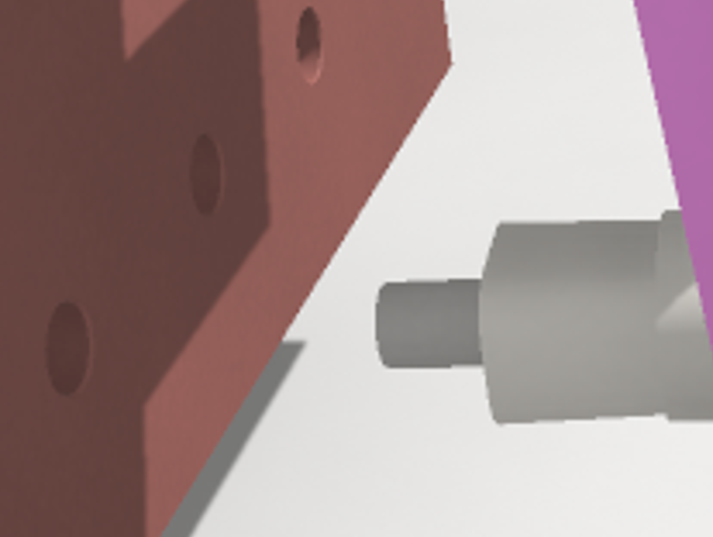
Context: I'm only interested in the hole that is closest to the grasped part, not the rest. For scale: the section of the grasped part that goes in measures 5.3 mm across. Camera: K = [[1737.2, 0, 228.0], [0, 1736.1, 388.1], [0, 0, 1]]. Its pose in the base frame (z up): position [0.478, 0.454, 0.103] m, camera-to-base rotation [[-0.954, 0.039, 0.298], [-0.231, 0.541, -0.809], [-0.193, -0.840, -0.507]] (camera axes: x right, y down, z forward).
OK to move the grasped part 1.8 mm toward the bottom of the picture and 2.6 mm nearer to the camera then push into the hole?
No. Tilt the grasped part's back end 2.7° toward the bottom of the picture and 3.9° nearer to the camera, pivoting on its tip. Then make that move, and guide it straight in.
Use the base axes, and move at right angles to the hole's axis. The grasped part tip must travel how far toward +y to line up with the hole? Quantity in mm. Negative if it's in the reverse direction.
+3.1
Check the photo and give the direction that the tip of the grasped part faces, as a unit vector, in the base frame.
[1.00, -0.04, 0.00]
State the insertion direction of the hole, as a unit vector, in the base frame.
[0.99, -0.12, 0.00]
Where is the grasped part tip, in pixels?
(385, 325)
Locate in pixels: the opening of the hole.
(70, 348)
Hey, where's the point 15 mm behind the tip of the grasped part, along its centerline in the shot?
(634, 317)
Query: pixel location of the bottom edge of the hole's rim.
(69, 395)
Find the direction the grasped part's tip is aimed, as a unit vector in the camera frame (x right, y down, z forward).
[-0.94, 0.02, 0.33]
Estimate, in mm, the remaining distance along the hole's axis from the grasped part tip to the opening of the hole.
20.5 mm
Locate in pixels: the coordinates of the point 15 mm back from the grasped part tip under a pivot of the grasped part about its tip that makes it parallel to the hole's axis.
(631, 329)
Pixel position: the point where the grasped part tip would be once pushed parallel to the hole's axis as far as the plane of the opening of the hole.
(89, 321)
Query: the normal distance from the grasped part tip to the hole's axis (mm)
3.2 mm
